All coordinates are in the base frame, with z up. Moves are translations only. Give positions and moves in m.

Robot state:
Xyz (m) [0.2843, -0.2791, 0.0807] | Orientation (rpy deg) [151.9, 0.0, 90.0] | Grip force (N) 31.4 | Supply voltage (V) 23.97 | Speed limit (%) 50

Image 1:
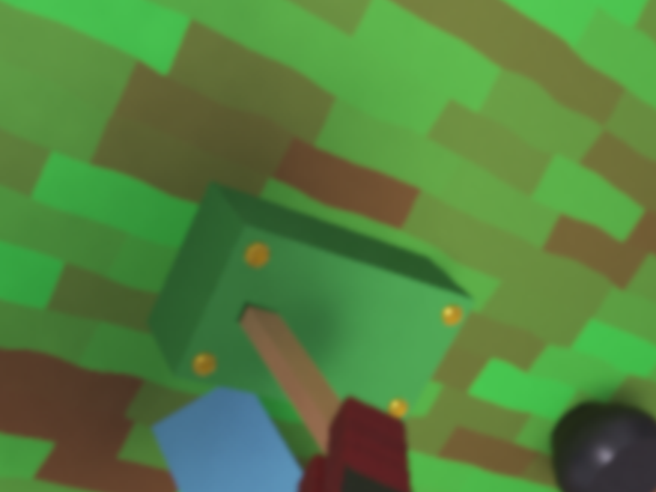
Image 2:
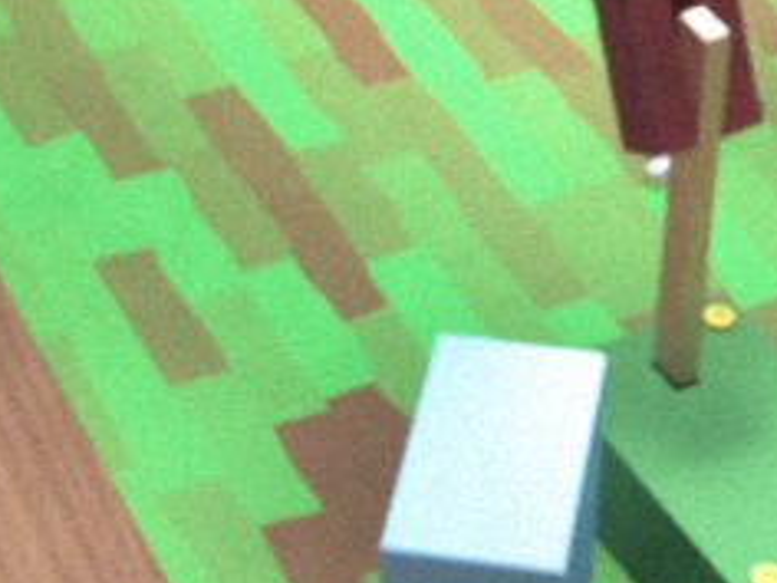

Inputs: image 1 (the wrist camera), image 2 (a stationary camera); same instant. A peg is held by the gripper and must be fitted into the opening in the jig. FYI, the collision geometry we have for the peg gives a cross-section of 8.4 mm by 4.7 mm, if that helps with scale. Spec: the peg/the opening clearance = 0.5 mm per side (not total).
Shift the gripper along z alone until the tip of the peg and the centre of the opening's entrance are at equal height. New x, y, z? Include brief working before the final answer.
Now at [0.2843, -0.2791, 0.0807]
Move by [0.0000, 0.0000, -0.0008]
x: 0.2843 + 0.0000 = 0.2843
y: -0.2791 + 0.0000 = -0.2791
z: 0.0807 - 0.0008 = 0.0799
Answer: [0.2843, -0.2791, 0.0799]

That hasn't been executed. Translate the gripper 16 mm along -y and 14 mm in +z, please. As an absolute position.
[0.2843, -0.2951, 0.0947]
